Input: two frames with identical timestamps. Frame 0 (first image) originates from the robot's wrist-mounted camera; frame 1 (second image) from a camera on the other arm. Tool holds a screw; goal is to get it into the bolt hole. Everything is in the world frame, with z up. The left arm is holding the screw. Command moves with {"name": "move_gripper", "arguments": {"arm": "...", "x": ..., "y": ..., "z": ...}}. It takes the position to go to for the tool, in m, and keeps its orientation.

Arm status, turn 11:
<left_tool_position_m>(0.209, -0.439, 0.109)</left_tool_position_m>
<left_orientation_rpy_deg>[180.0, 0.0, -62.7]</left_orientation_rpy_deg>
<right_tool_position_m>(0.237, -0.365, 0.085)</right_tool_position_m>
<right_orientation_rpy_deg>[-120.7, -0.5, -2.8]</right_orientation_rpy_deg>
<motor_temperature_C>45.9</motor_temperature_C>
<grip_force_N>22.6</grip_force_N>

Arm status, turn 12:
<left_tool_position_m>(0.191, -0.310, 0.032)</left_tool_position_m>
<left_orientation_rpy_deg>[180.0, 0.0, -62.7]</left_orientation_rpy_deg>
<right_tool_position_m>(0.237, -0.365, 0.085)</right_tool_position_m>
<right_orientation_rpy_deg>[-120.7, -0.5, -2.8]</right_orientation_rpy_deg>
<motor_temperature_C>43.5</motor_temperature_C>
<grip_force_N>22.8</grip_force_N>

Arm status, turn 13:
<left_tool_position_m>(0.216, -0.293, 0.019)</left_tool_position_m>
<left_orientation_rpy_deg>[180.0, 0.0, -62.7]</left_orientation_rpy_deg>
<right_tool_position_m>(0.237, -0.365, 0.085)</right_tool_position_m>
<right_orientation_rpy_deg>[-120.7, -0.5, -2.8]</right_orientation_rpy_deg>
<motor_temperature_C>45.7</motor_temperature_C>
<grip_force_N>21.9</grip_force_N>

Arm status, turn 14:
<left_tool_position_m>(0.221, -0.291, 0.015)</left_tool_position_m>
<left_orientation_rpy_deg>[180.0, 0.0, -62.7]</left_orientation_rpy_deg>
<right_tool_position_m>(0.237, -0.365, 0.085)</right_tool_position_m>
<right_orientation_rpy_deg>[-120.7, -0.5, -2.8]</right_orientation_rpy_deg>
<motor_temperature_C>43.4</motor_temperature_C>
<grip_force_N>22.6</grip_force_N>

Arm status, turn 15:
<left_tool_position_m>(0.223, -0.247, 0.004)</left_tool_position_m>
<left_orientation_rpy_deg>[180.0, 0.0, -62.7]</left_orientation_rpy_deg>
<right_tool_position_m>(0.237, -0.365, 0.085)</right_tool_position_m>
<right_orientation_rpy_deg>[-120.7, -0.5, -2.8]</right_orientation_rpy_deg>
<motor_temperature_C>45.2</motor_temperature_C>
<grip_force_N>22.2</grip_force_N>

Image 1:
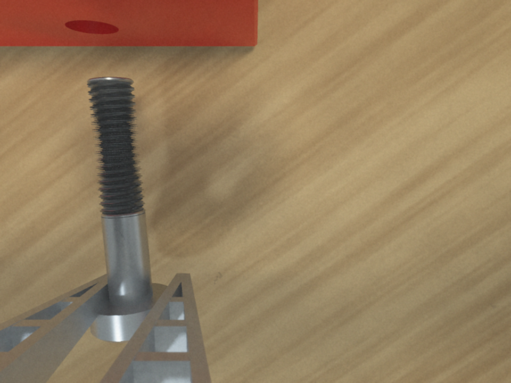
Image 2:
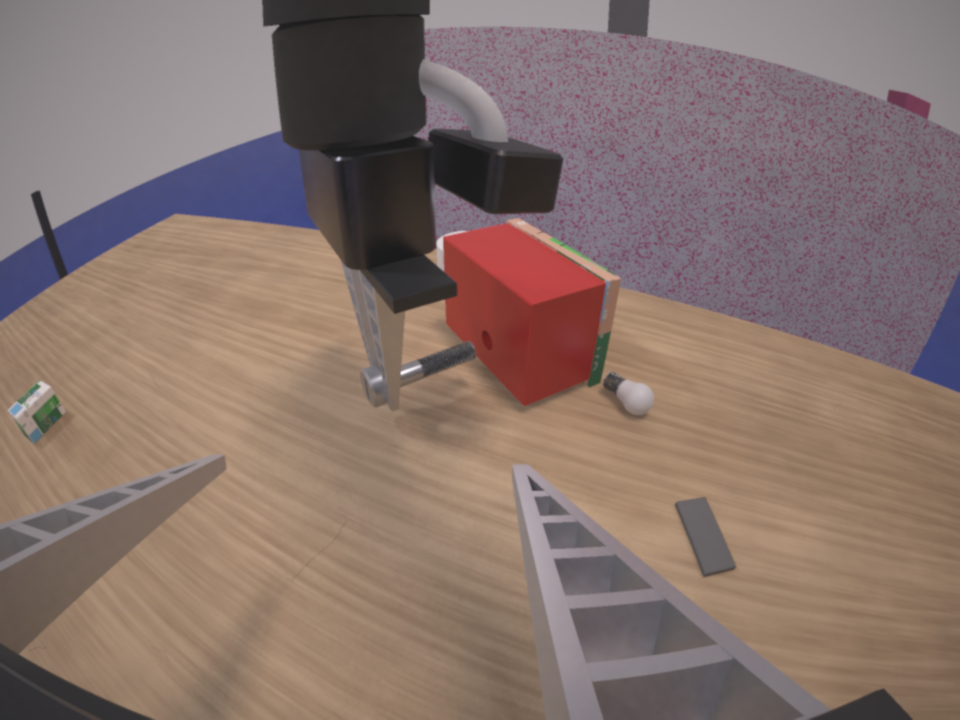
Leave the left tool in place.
{"name": "move_gripper", "arguments": {"arm": "left", "x": 0.223, "y": -0.247, "z": 0.004}}
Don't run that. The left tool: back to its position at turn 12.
{"name": "move_gripper", "arguments": {"arm": "left", "x": 0.191, "y": -0.310, "z": 0.032}}
